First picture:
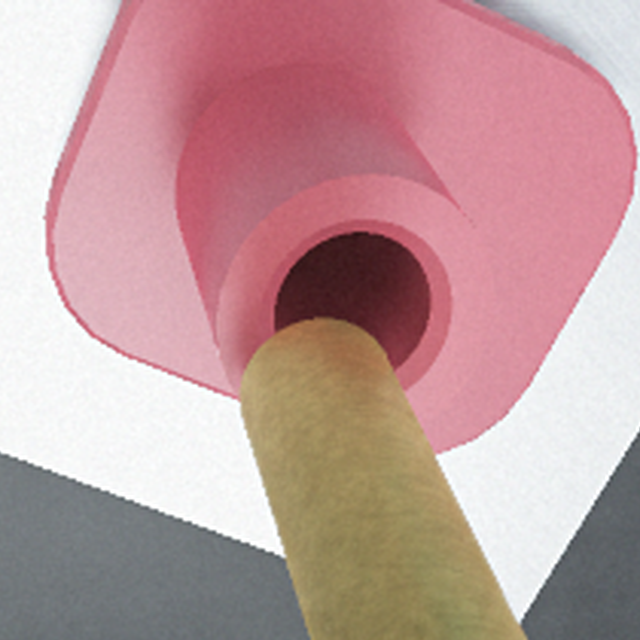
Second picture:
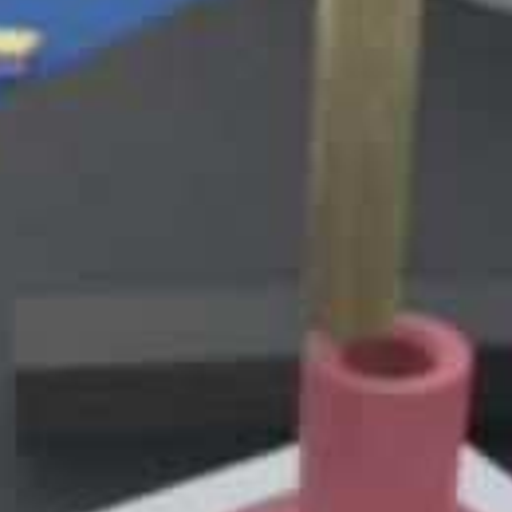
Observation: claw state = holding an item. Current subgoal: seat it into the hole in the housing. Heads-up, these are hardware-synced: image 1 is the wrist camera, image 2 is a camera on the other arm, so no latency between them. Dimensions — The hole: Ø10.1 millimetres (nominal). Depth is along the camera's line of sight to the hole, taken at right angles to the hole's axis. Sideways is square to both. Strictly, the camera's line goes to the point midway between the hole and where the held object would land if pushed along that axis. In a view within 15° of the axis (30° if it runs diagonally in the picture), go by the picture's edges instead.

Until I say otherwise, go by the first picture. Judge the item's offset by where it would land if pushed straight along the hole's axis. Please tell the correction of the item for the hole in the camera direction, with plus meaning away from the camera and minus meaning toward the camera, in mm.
-1.5 mm
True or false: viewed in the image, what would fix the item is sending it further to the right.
True
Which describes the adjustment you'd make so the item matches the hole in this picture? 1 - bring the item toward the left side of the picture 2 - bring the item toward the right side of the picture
2
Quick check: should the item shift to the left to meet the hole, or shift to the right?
It should shift to the right.
